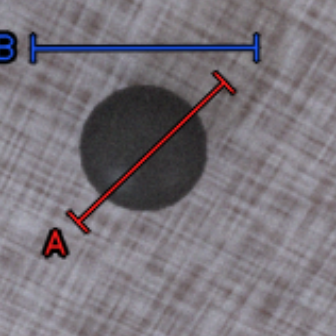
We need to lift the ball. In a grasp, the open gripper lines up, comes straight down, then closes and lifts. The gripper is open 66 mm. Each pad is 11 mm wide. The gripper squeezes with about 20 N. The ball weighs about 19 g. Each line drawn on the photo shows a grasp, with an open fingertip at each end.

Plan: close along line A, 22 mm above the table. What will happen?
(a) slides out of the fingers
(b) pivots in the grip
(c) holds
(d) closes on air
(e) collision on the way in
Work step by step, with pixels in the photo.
Open fingertips: (78, 222) and (224, 82)
Way in: clear.
The fingers overlap it by 17 mm from their tips.
Width at the pads: 38 mm
Once gripped, the pads press on it about 10° from head-on.
Weight: about 19 g
Center of mass: (144, 148), 2 mm horizontally from the middle of where it's gripped
The pads can hold that.
Answer: c
